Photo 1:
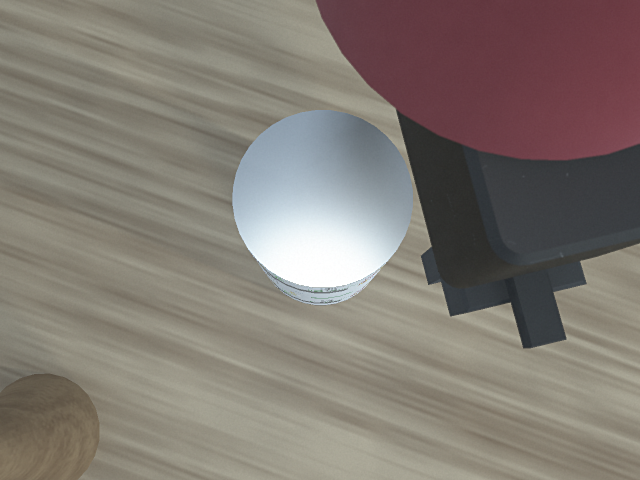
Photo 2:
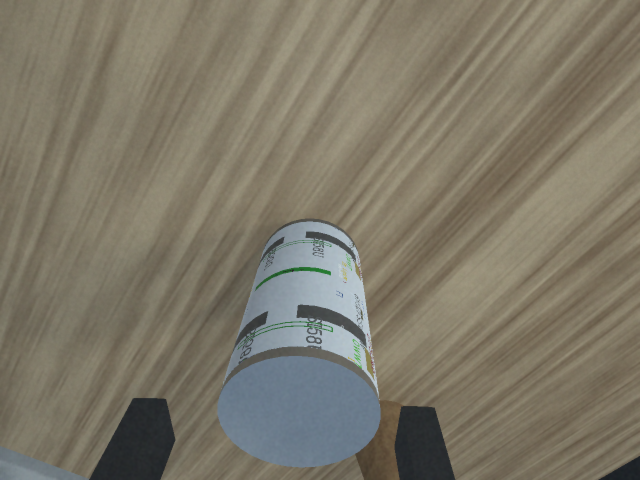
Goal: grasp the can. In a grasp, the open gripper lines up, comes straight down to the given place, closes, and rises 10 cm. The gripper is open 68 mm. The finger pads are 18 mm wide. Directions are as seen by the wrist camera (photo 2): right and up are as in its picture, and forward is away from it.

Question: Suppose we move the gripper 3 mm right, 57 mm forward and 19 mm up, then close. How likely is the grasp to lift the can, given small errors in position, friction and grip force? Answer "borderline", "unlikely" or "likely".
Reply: borderline

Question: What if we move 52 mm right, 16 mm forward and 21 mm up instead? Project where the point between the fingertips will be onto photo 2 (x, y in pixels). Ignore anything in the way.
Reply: [439, 338]

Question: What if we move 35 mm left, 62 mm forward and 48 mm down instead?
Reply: [220, 462]

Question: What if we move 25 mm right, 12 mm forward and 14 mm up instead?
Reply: [363, 361]

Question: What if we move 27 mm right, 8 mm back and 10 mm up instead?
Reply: [379, 398]
